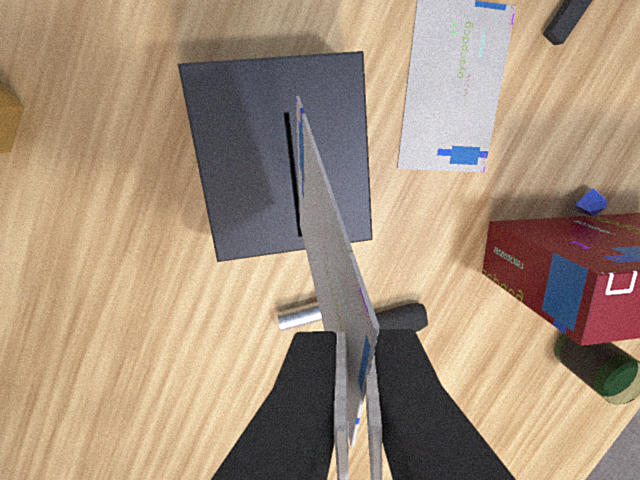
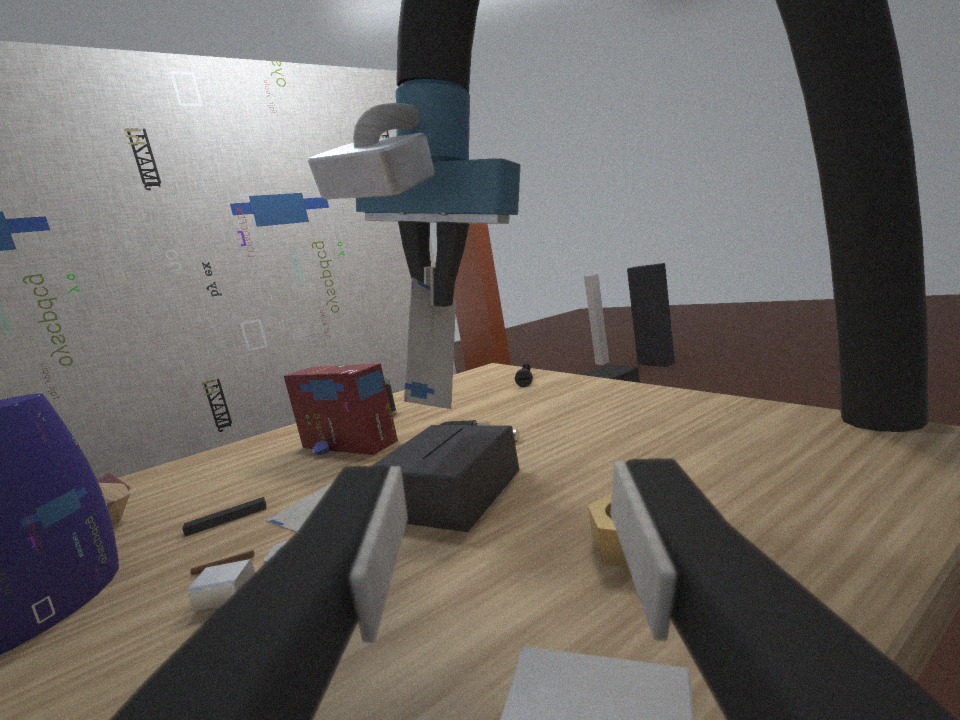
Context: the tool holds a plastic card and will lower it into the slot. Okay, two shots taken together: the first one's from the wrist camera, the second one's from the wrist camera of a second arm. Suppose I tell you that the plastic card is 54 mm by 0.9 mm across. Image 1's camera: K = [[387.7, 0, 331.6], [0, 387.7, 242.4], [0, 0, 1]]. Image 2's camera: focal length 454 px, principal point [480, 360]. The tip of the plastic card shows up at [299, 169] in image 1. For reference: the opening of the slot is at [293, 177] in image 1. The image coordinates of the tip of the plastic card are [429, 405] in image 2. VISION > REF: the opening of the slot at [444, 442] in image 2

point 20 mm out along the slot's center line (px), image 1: [298, 186]
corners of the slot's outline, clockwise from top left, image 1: [284, 113], [288, 113], [302, 235], [298, 235]
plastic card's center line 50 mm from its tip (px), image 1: [327, 272]
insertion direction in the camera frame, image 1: [-0.19, -0.32, 0.93]
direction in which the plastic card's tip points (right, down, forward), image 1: [-0.21, -0.69, 0.69]
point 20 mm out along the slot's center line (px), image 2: [438, 416]
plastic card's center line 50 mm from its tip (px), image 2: [432, 336]
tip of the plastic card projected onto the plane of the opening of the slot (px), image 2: [437, 447]
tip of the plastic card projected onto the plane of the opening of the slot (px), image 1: [291, 158]

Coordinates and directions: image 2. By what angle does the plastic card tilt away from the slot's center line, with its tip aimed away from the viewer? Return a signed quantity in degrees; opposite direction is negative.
-20.8

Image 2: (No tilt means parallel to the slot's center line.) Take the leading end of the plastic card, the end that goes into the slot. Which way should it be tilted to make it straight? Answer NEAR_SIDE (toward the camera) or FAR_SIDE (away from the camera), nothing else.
FAR_SIDE

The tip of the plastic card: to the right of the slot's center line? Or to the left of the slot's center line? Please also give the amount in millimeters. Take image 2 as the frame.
left, 5.1 mm

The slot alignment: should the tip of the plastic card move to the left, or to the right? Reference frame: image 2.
right

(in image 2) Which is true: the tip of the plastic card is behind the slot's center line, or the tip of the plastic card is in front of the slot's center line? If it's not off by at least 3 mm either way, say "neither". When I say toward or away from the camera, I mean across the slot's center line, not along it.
in front

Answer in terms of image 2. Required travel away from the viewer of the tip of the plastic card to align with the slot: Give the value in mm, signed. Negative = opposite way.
6.8

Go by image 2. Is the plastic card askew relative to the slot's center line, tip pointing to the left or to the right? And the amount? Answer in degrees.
left, 14.4°

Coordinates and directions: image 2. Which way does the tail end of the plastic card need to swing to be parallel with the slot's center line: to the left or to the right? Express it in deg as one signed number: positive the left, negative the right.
14.4

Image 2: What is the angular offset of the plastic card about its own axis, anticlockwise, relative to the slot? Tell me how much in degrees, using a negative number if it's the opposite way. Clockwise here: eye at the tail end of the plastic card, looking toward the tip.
-1.6
